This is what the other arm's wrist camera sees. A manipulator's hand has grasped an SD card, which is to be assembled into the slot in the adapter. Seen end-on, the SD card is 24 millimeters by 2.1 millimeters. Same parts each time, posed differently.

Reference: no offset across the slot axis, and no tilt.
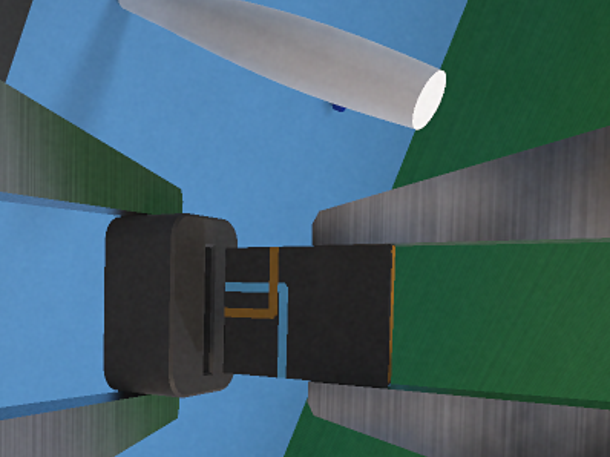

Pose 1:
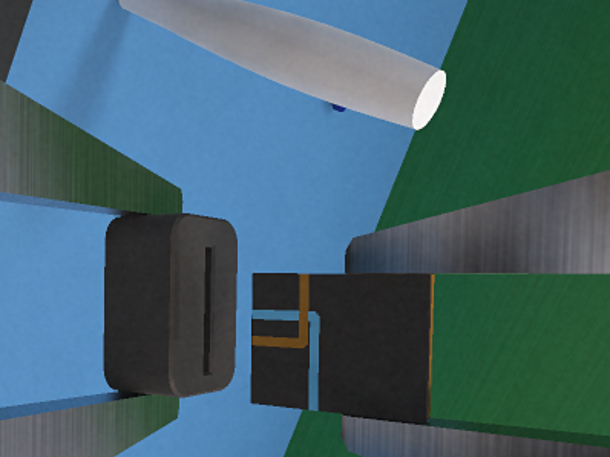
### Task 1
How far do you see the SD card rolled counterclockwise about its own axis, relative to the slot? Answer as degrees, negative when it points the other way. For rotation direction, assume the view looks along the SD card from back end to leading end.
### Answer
+1.0

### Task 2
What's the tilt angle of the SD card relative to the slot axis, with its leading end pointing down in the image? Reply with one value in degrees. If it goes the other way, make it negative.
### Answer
0.0

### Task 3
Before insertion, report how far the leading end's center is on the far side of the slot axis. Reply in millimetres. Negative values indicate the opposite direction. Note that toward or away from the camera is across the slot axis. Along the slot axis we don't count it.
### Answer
-2
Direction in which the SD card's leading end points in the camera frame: [-0.82, -0.04, 0.57]

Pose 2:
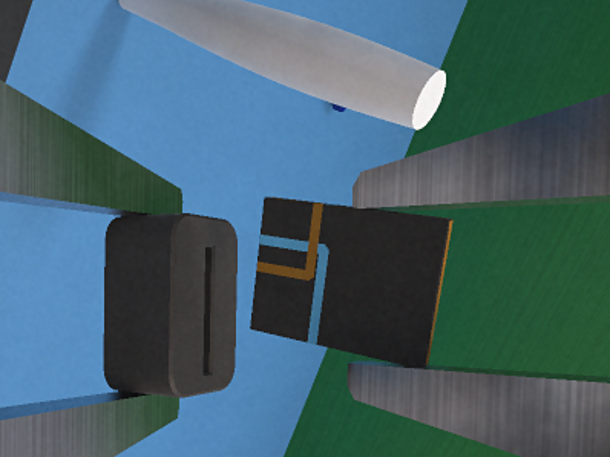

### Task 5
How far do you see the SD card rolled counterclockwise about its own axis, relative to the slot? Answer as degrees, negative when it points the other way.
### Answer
+7.2

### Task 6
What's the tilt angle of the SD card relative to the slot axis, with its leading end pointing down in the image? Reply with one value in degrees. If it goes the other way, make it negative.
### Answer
-9.4

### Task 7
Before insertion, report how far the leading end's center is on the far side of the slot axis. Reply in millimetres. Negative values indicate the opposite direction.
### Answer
-5
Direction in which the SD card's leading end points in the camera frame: [-0.81, -0.21, 0.56]

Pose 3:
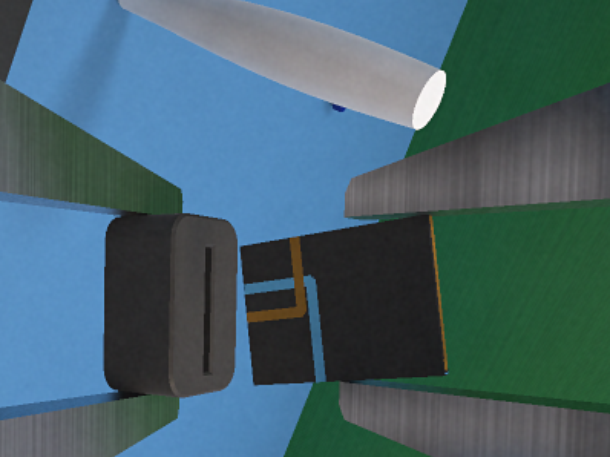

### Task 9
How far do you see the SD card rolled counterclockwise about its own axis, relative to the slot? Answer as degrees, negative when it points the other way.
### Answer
+0.8

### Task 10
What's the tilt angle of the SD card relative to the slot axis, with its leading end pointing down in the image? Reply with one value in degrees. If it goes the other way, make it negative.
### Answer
+7.5

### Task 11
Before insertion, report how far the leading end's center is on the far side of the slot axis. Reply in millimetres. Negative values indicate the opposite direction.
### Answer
-11
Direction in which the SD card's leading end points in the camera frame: [-0.81, 0.09, 0.58]

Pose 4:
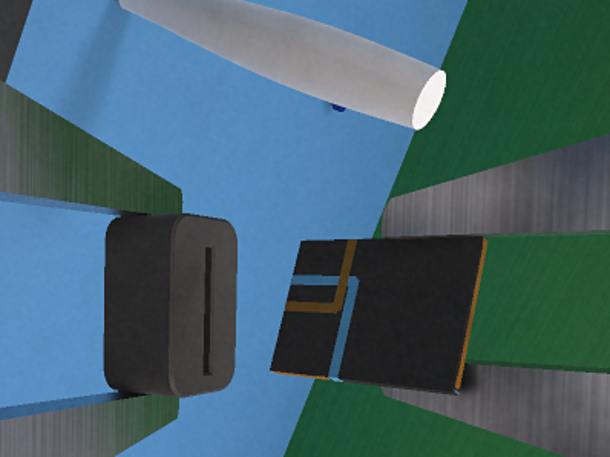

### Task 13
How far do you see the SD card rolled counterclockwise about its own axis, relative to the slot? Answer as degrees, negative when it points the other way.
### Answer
-19.9

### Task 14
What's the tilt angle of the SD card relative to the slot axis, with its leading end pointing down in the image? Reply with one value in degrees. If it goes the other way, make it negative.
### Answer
-0.9

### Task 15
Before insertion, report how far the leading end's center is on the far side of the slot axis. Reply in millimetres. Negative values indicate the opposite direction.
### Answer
-5
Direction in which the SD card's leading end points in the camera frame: [-0.72, -0.06, 0.69]

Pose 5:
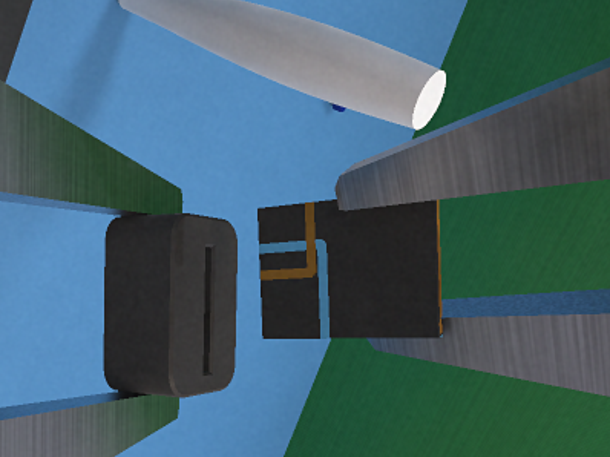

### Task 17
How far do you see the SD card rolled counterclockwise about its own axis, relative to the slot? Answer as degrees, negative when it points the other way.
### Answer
+2.0

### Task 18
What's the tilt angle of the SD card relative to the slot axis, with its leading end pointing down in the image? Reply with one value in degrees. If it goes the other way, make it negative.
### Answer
+3.0

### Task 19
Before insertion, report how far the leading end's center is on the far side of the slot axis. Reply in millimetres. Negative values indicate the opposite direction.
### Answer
-1
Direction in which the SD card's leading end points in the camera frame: [-0.81, 0.01, 0.58]

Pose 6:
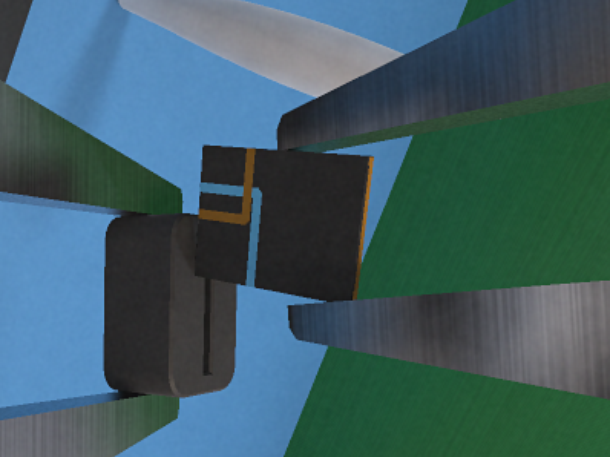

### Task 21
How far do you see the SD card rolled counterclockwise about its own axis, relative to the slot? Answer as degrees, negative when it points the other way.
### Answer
+8.3

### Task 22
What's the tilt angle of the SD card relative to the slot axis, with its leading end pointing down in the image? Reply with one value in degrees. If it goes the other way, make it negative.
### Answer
-8.9

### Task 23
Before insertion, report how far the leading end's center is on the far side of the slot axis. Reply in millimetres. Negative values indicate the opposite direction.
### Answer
-6
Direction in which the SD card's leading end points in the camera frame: [-0.78, -0.20, 0.60]

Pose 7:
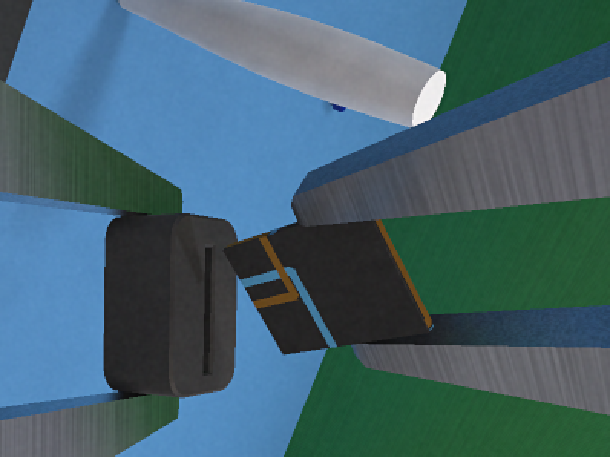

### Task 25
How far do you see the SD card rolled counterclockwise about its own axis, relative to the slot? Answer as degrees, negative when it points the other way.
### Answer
+31.4

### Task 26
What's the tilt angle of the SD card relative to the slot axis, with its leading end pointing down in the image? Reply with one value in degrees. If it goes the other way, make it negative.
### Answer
+10.6

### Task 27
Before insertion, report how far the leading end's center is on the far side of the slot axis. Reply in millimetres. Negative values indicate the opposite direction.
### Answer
+2
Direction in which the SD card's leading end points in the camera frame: [-0.62, 0.14, 0.77]
